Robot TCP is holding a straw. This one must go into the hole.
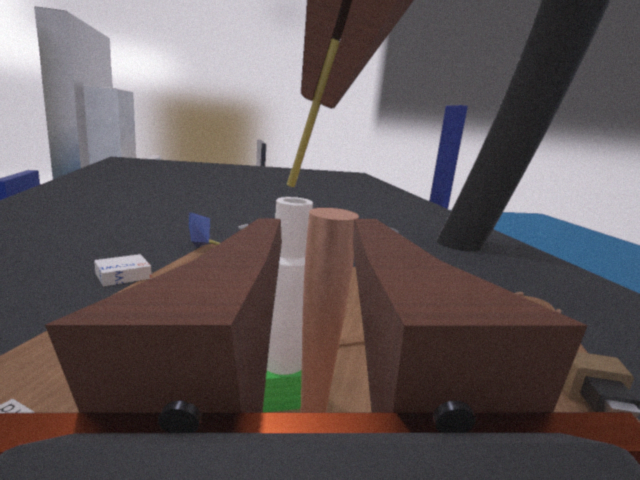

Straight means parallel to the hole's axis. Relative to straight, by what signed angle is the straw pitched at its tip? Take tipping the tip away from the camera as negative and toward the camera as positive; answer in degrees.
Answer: -10°
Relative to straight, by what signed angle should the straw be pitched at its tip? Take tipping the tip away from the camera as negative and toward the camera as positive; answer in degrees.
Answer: +10°
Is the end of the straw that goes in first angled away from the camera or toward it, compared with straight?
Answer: away
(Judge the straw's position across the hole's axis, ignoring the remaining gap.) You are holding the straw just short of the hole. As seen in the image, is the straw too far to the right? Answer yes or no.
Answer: No
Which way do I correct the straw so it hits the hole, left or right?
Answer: right
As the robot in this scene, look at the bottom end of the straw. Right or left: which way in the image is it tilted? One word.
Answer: left
